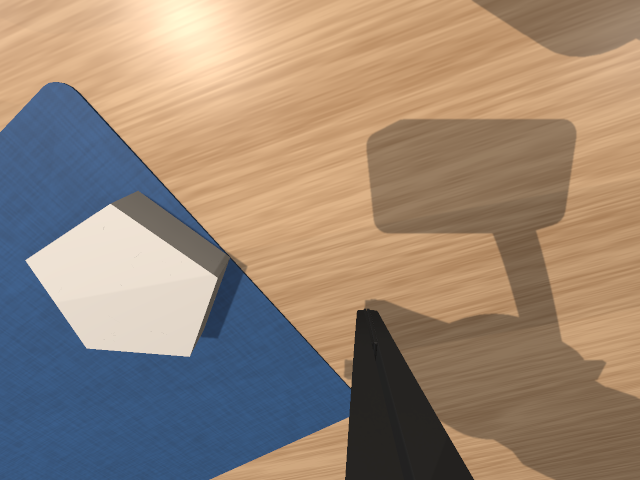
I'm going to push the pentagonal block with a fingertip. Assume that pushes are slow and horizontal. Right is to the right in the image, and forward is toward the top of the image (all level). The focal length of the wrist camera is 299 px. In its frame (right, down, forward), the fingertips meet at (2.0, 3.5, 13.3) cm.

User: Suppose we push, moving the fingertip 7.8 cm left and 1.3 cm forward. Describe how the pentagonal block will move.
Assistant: It slides along with almost no turn.
